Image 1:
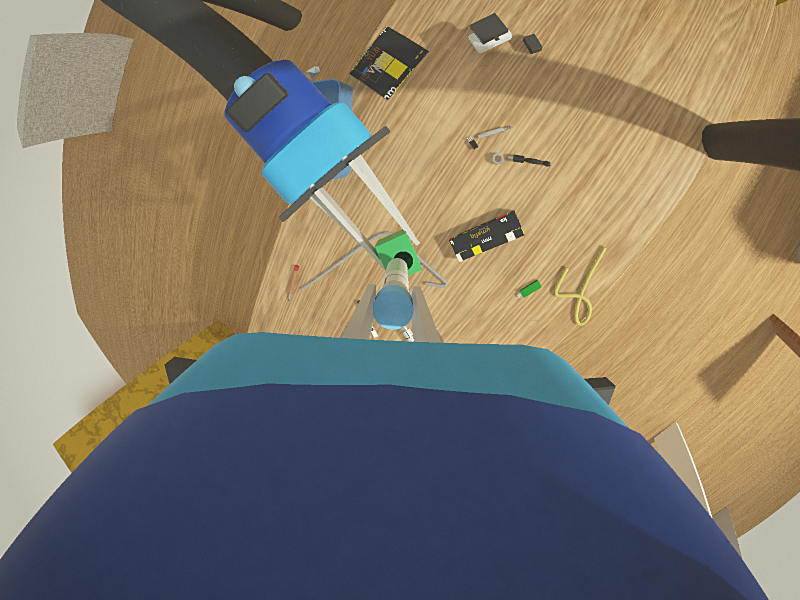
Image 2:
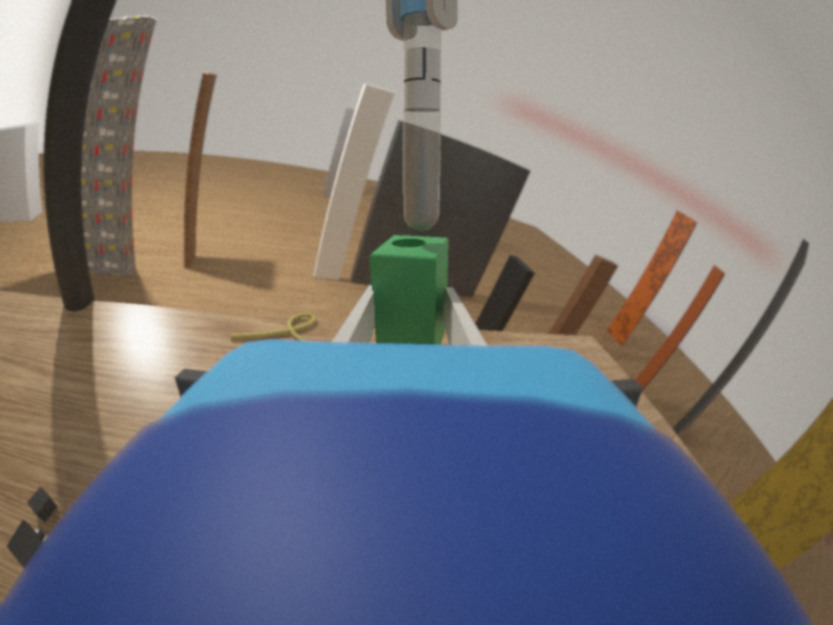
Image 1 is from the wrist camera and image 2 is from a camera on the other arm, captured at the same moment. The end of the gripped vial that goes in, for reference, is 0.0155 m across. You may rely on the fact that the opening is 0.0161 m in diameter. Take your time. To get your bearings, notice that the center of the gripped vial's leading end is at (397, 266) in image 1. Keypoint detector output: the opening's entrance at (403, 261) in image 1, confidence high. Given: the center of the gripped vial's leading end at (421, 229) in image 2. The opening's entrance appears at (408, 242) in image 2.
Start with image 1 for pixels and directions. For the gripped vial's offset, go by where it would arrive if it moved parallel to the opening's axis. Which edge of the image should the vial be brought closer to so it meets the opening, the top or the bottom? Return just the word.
top

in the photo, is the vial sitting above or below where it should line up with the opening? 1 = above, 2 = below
2

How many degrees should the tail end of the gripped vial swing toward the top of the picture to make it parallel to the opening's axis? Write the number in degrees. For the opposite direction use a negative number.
0

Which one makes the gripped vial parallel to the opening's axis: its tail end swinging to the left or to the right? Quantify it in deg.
right, 1°
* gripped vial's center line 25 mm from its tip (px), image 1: (396, 272)
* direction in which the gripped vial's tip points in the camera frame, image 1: [0.01, -0.29, 0.96]
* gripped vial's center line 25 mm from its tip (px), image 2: (421, 174)
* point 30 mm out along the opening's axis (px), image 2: (408, 177)
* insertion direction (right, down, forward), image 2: [0.01, 0.89, 0.46]
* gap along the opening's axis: 0.006 m
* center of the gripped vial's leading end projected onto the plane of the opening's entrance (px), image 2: (421, 242)
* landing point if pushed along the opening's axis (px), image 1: (397, 264)

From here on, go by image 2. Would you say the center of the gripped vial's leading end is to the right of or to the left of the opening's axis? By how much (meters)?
right, 0.006 m

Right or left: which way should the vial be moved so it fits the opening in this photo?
left
